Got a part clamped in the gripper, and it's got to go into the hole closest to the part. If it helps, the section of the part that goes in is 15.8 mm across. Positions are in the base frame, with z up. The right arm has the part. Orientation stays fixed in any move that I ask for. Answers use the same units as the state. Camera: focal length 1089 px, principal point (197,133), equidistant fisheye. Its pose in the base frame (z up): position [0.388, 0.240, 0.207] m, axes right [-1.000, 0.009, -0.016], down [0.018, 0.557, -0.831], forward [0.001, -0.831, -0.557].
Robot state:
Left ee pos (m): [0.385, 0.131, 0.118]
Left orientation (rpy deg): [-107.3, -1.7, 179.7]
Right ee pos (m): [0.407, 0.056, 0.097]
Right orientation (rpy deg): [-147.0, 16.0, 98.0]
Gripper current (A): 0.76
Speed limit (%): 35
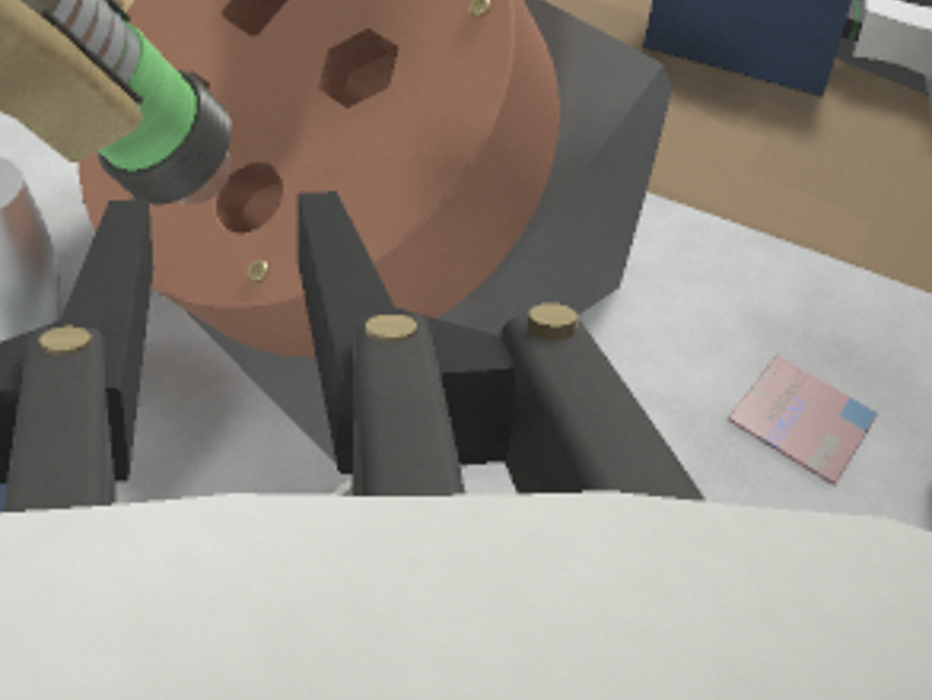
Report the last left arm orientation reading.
[-107.3, -1.7, 179.7]
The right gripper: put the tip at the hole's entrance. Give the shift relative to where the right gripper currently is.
[-0.011, -0.007, -0.012]
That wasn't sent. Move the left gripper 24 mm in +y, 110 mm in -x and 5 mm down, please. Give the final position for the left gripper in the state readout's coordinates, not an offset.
[0.275, 0.155, 0.113]
